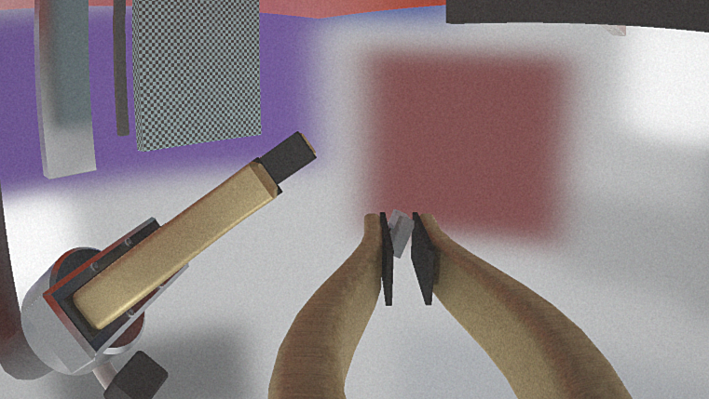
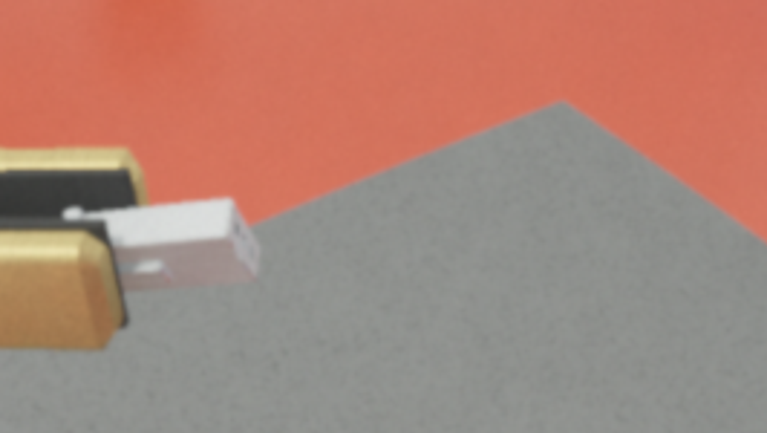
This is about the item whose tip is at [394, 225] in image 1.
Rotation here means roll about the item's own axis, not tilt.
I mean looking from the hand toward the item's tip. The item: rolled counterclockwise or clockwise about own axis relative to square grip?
clockwise
